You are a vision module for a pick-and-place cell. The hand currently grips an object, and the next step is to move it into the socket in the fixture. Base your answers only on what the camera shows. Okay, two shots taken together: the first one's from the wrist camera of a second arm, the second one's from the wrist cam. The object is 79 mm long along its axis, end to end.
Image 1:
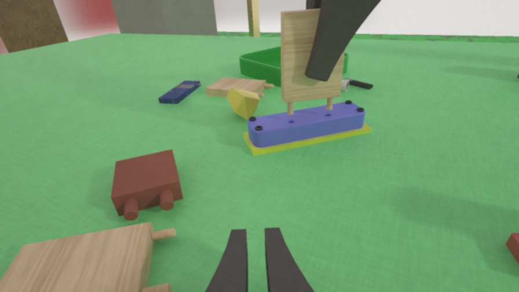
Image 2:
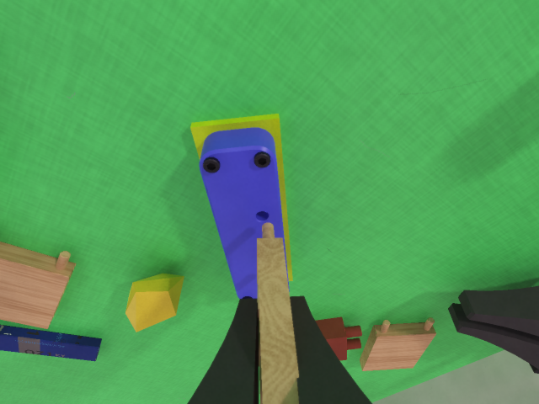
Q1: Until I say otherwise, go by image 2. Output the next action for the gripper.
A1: Turn the object 7 degrees counterclockwise, as seen from its rear end. Then guide it straight in.
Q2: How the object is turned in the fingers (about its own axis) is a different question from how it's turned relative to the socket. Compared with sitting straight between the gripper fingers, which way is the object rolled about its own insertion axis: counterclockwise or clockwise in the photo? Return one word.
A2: clockwise
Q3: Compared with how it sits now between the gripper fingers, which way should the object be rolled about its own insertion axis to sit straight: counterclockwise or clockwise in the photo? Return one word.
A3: counterclockwise
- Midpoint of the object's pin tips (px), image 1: [309, 111]
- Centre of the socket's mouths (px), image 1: [309, 118]
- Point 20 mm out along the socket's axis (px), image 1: [310, 96]
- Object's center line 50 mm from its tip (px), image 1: [312, 51]
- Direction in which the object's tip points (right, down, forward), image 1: [0.05, 0.85, 0.53]
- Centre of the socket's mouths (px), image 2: [266, 242]
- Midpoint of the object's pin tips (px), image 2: [267, 251]
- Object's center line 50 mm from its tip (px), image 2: [274, 360]
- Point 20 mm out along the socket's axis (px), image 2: [268, 276]
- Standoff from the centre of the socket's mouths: 6 mm
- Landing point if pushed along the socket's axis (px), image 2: [266, 242]
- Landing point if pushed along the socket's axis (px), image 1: [309, 118]
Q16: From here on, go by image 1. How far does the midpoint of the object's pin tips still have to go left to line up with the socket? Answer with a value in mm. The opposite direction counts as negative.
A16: 0
